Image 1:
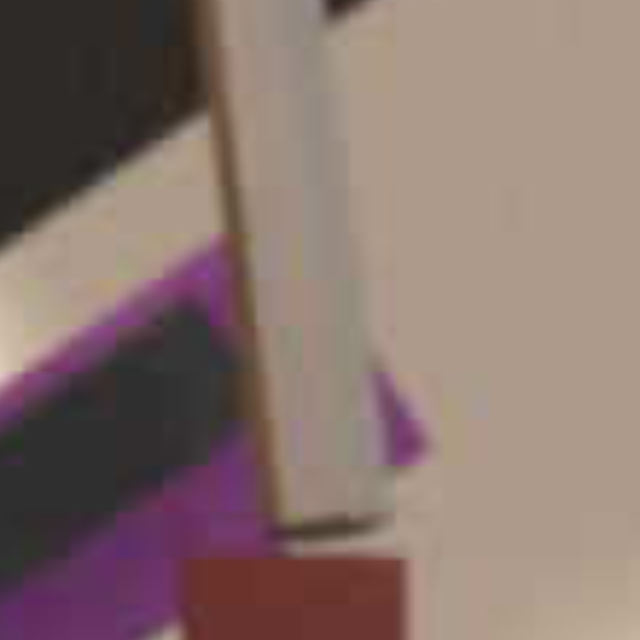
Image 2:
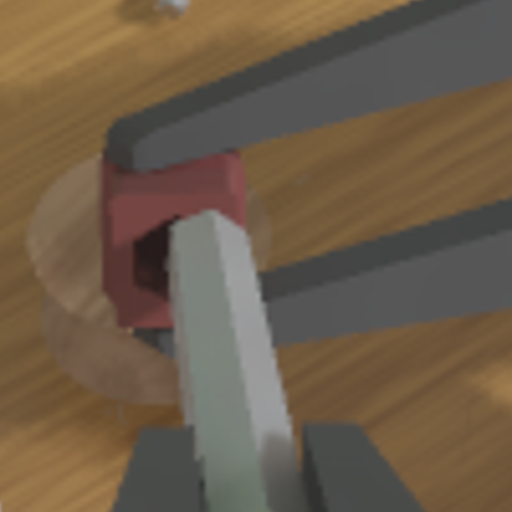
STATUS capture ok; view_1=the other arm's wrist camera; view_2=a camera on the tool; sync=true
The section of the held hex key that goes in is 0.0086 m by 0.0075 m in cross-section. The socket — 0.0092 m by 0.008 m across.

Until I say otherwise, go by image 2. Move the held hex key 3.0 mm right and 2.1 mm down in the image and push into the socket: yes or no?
No. That move goes the wrong way. Swing the held hex key's rear end 9° up in the image, pivoting on its tip. Turn it 8° counterclockwise, as seen from its rear end. Move the held hex key 3.0 mm left and 2.1 mm down in the image. Then guide it straight in.
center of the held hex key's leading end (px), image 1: (328, 533)
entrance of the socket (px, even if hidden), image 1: (298, 567)
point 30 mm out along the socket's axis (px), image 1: (310, 133)
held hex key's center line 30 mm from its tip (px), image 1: (270, 93)
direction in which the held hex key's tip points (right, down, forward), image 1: [0.11, 0.98, -0.19]
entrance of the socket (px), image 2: (175, 261)
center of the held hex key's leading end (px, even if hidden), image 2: (206, 246)
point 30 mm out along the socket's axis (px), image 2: (183, 353)
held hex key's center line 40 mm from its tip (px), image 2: (239, 444)
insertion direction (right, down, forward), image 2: [0.02, -0.26, 0.97]
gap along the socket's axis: 1.7 mm
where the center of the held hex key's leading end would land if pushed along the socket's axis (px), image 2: (205, 241)
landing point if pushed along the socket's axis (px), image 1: (327, 560)

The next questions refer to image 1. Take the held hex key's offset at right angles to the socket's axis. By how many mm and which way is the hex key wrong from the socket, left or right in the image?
1.8 mm right

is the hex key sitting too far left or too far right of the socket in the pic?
too far right
